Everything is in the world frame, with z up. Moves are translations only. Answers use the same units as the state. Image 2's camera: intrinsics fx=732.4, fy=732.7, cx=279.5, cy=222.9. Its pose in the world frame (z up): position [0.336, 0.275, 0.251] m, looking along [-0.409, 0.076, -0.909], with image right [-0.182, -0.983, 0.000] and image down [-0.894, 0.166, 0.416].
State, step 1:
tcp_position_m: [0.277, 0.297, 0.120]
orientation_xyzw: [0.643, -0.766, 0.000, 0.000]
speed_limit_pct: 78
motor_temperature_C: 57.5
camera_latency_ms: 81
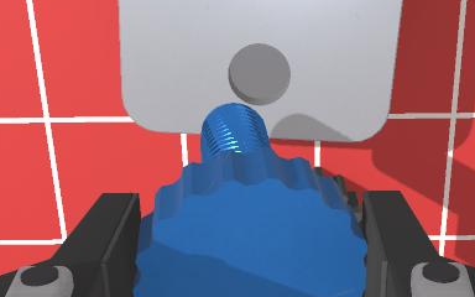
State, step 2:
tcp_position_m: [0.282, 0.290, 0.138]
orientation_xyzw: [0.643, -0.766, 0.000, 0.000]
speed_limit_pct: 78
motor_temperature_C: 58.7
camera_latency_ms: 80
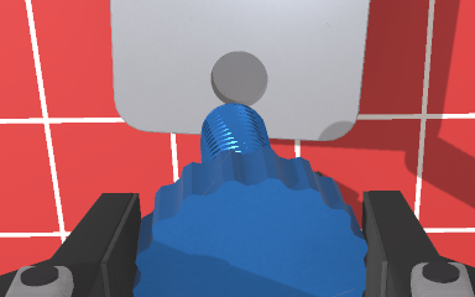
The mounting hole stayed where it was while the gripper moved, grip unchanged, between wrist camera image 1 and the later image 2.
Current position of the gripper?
[0.282, 0.290, 0.138]

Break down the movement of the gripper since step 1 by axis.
[0.005, -0.007, 0.018]

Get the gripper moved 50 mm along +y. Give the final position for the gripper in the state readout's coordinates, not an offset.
[0.282, 0.340, 0.138]
